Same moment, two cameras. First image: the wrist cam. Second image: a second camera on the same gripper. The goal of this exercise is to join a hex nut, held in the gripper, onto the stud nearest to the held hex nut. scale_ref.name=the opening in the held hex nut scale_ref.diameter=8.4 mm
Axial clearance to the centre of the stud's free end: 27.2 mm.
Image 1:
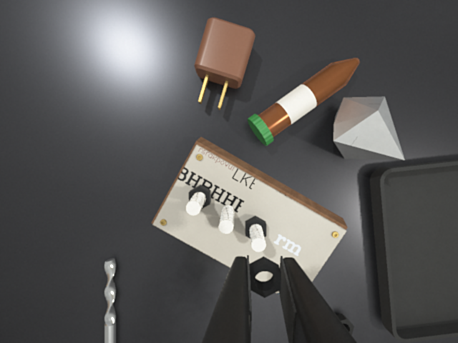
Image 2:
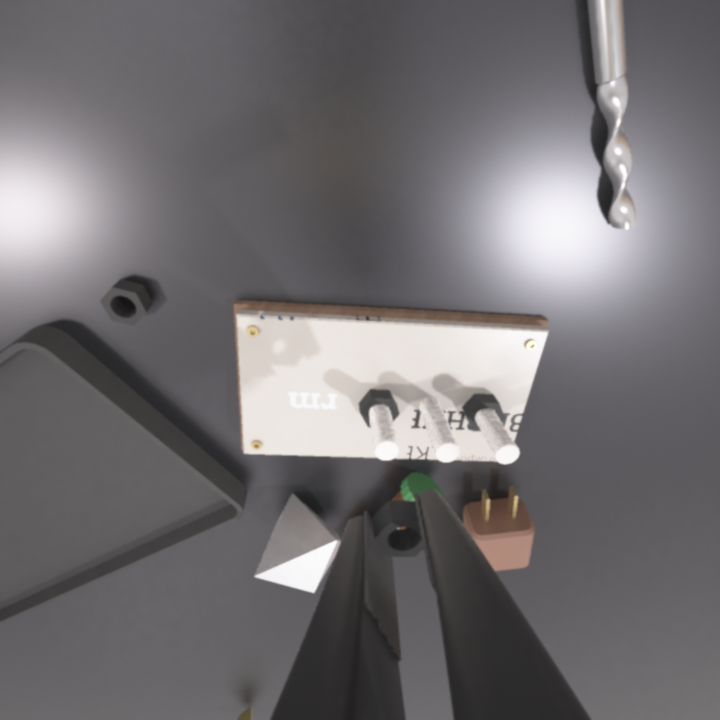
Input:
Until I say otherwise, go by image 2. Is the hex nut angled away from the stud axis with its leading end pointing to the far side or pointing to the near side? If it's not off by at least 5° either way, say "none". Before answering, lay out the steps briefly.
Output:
If it were straight, the hex nut would be seen about 48° from end-on
It's seen about 48° from end-on
Its tail end leans 48 - 48 = 0°
Answer: none
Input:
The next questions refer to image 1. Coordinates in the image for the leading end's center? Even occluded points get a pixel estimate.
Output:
[263, 272]
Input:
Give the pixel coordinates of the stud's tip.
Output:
[258, 245]
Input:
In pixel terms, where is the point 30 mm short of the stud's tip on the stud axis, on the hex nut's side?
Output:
[263, 275]
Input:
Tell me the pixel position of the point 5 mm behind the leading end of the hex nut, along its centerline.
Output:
[264, 278]
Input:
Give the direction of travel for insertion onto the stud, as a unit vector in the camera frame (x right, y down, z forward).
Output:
[0.04, -0.15, 0.99]
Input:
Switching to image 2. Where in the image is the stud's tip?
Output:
[387, 451]
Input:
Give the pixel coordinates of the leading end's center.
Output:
[399, 517]
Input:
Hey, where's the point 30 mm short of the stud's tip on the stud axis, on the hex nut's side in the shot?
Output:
[401, 526]
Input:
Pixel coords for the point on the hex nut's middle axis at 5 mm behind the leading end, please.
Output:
[402, 533]
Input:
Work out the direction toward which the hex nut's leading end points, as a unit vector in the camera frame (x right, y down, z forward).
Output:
[-0.04, -0.46, 0.89]
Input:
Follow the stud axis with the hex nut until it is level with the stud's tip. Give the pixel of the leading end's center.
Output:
[387, 451]
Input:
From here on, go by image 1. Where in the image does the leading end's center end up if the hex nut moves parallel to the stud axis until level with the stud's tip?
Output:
[258, 245]
